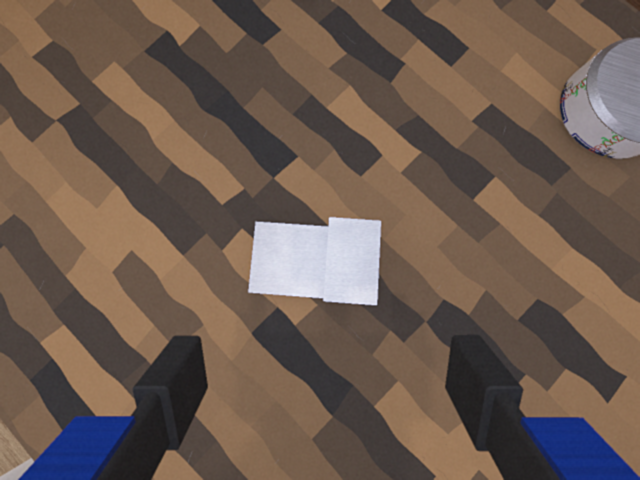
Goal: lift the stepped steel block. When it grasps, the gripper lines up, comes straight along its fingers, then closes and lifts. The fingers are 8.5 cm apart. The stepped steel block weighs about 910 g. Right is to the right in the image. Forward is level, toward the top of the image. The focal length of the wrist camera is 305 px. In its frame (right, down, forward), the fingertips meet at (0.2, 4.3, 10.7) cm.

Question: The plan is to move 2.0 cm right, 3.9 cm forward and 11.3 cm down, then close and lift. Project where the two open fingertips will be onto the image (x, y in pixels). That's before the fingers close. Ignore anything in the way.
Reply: (294, 266) and (410, 265)

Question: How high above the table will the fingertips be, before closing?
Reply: 1.8 cm

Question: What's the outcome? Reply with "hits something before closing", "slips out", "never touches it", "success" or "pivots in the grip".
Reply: success
